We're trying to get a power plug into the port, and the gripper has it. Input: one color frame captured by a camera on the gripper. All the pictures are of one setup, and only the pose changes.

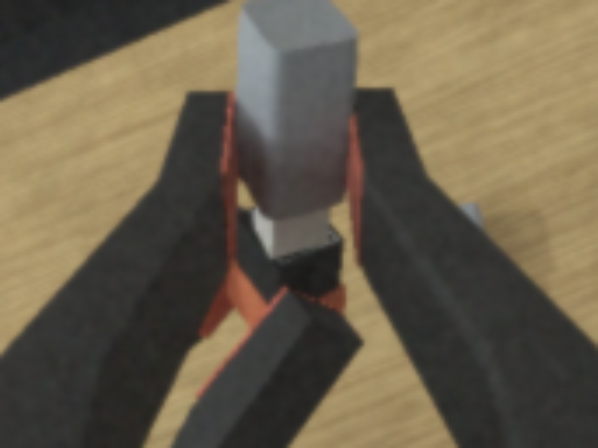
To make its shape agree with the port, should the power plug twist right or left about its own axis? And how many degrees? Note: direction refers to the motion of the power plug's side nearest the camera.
right, 9°
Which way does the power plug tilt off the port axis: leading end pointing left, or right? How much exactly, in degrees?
0°
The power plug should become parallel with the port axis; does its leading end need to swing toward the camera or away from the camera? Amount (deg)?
0°
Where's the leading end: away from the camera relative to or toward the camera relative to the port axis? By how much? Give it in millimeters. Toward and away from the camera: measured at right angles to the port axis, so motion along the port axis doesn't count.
toward, 2 mm
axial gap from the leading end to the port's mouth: 1 mm

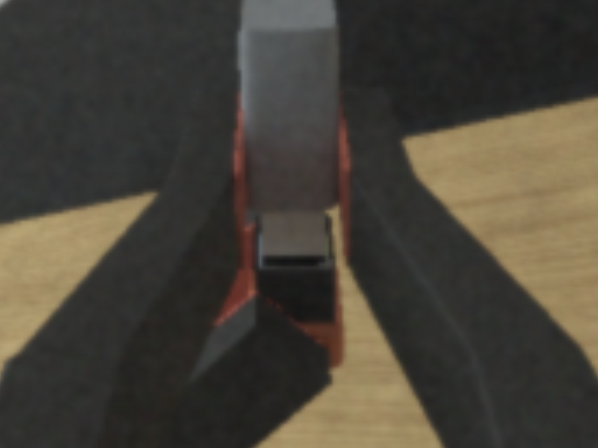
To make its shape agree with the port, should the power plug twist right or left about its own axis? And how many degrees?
0°
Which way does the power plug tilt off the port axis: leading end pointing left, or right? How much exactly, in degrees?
0°
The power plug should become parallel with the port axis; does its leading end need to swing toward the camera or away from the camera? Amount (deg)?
0°
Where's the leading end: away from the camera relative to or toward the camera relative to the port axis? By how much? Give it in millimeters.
0 mm
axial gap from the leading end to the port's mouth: 2 mm
